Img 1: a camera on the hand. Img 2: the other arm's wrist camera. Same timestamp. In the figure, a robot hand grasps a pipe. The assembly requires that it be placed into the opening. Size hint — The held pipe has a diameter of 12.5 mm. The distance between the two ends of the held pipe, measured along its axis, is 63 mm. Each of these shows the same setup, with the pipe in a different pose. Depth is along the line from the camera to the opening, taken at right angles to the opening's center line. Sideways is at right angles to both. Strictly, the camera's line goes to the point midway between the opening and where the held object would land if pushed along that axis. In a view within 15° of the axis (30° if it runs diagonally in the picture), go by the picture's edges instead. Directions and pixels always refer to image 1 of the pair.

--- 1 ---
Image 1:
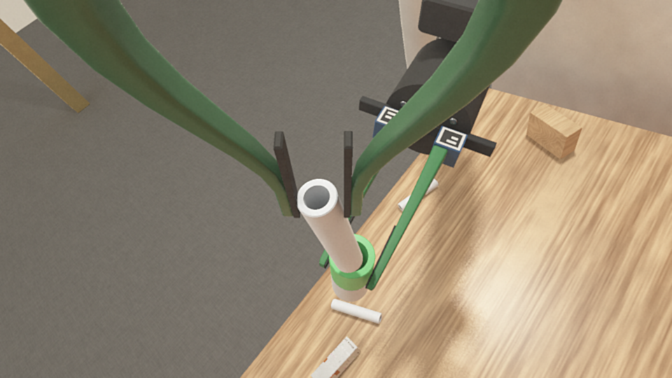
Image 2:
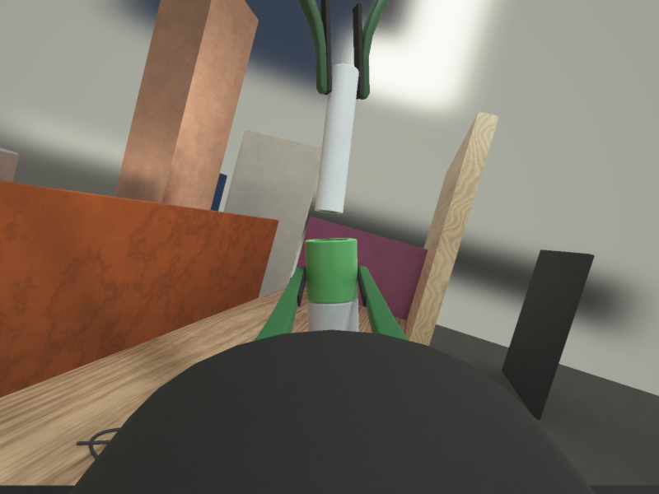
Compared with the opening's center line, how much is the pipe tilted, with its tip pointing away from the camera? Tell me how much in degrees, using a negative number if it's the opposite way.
+1
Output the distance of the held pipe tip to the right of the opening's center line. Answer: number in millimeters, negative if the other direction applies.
-1.6
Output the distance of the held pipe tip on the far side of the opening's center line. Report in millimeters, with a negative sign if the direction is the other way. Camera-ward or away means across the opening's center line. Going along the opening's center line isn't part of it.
-5.4

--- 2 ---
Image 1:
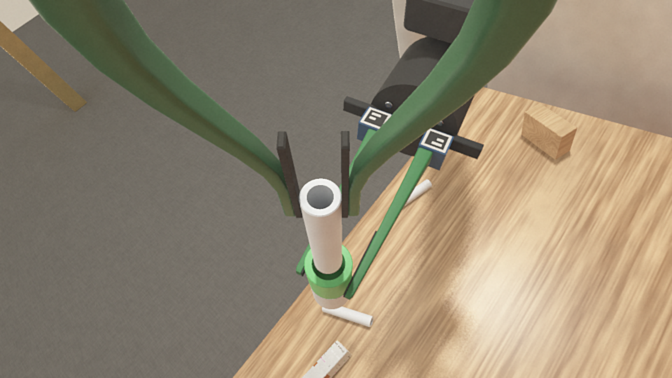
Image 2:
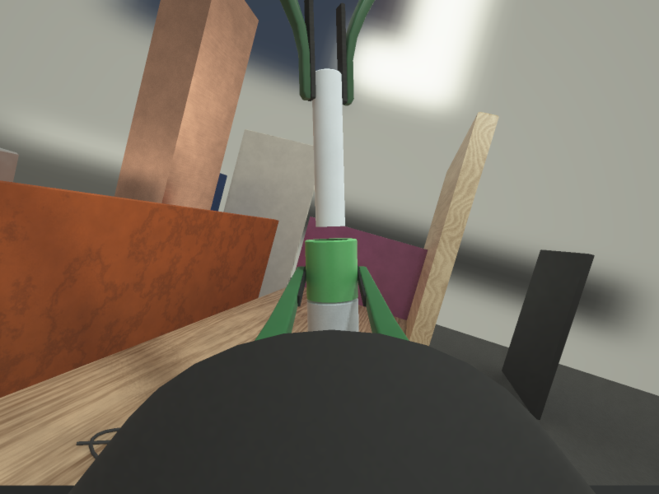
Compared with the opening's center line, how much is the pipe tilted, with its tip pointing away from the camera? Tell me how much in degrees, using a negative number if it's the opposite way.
0
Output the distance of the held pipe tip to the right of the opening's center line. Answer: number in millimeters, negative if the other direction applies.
0.0
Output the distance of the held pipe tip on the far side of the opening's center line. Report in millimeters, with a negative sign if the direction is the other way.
0.0

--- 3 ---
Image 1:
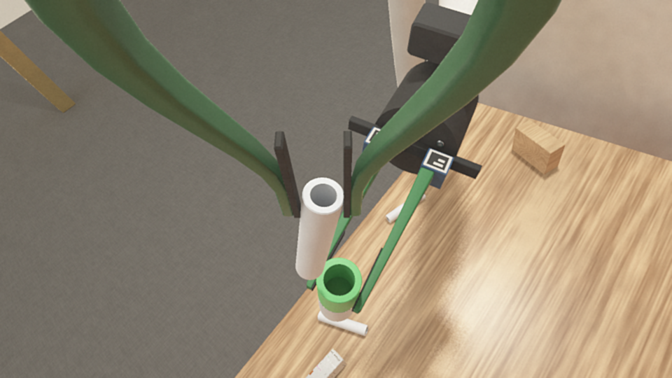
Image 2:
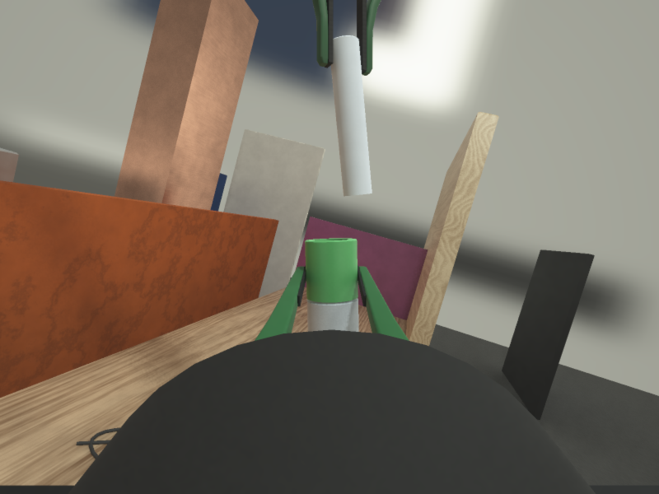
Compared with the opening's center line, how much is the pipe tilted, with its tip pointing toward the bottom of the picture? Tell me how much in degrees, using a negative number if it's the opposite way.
+2
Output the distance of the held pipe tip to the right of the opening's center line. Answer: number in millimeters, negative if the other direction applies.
-13.3
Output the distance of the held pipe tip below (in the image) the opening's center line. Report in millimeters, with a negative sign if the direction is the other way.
-1.0

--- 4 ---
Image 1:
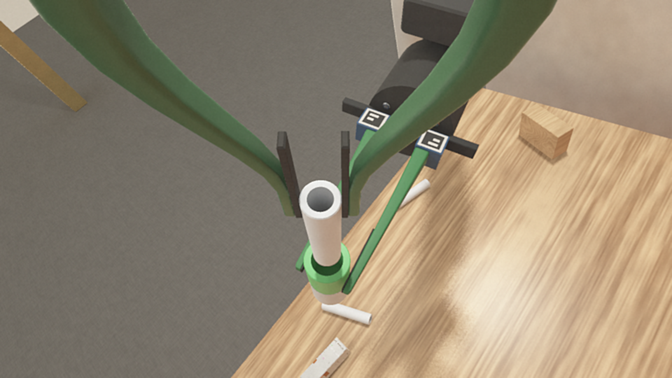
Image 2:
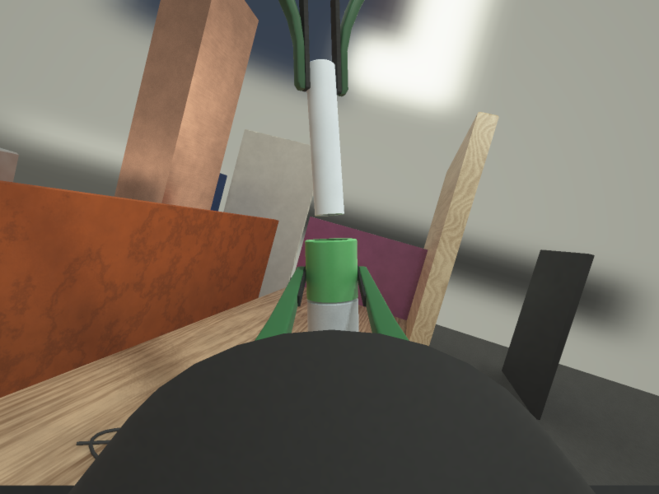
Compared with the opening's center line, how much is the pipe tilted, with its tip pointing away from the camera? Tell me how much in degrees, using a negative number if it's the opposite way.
+4
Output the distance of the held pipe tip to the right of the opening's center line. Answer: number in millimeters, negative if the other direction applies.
+0.5
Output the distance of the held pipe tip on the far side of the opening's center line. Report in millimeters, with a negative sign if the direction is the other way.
+0.2

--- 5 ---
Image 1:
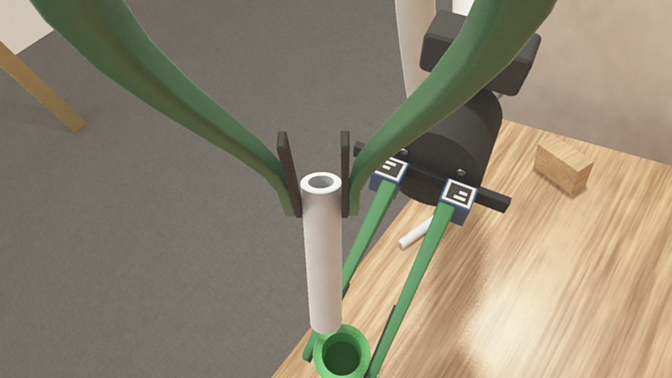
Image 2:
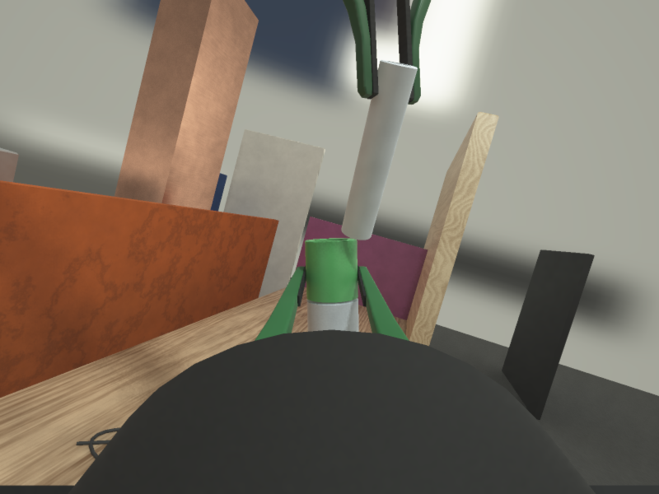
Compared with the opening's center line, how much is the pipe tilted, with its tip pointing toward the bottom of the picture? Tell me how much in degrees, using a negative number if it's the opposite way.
+29
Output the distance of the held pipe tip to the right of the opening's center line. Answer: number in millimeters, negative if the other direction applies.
-6.0
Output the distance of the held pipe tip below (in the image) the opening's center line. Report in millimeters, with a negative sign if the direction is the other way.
-11.5

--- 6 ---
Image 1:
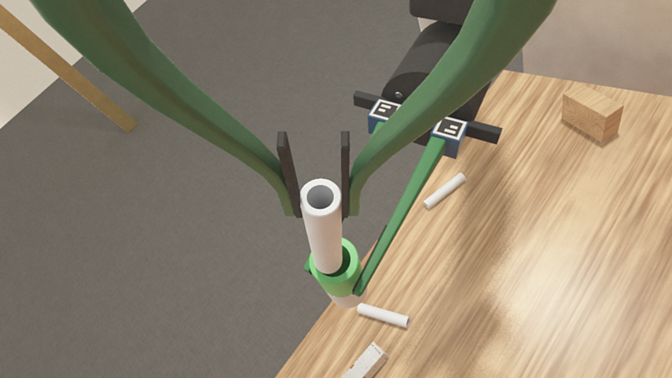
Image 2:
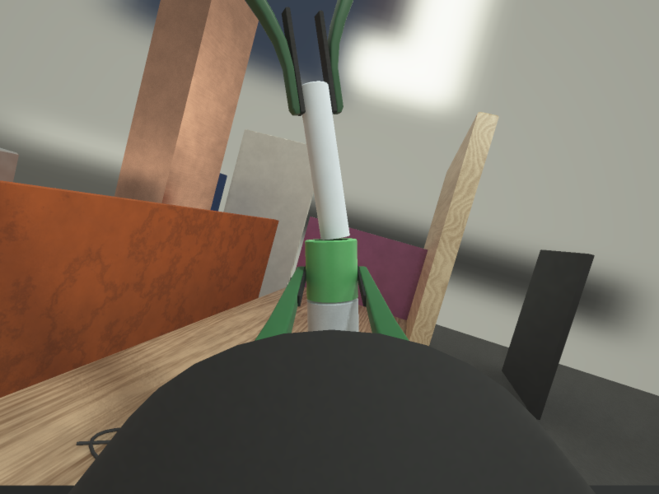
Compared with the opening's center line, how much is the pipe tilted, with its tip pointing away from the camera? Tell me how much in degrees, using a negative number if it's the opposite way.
+4
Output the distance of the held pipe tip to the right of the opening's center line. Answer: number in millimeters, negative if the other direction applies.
-2.1
